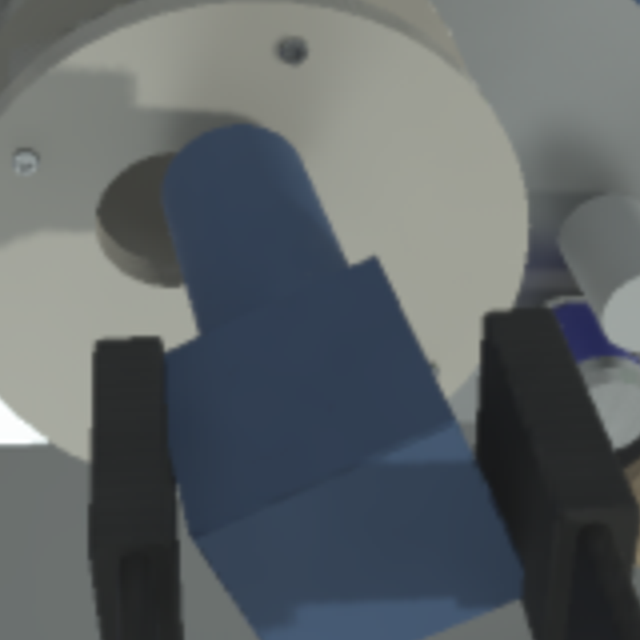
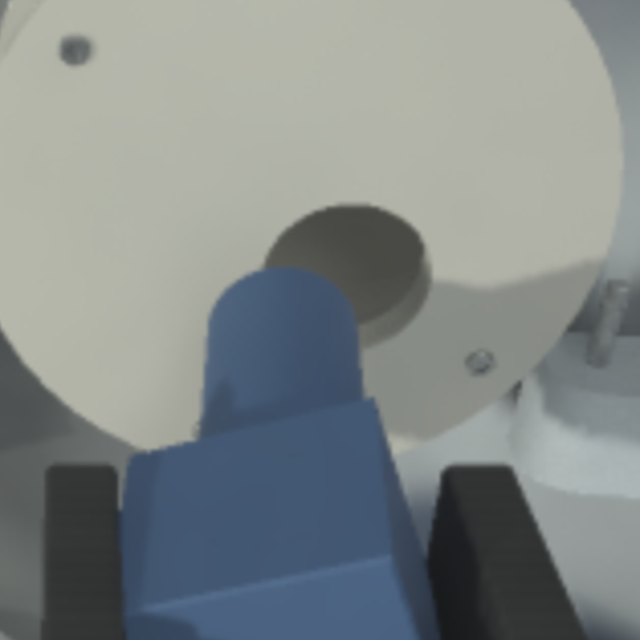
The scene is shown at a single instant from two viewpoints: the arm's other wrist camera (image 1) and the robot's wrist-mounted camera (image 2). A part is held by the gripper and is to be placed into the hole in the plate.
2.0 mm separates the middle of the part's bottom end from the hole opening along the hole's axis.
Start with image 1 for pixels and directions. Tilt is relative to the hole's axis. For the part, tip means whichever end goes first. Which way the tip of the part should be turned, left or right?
It should be turned to the right.
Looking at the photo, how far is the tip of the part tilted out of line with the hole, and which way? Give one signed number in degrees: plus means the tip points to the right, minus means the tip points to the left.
-4°
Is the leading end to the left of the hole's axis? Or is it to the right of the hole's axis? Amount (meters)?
right, 0.0101 m
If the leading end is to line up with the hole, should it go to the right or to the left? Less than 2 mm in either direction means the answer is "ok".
left
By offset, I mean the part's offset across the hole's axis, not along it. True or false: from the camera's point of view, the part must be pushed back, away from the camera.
True
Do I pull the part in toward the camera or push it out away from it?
Push it out away from the camera, 6.8 mm.
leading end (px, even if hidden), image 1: (231, 182)
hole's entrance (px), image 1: (175, 221)
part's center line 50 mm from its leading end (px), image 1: (302, 379)
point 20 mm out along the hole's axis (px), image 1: (184, 291)
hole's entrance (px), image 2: (345, 280)
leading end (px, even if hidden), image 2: (281, 327)
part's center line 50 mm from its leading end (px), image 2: (284, 514)
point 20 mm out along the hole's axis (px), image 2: (362, 346)
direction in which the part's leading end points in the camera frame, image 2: [0.12, -0.52, 0.85]
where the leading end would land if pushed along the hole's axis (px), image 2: (280, 321)
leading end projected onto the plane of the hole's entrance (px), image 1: (230, 176)
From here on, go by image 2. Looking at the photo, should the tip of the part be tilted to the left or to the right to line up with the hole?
To the left.
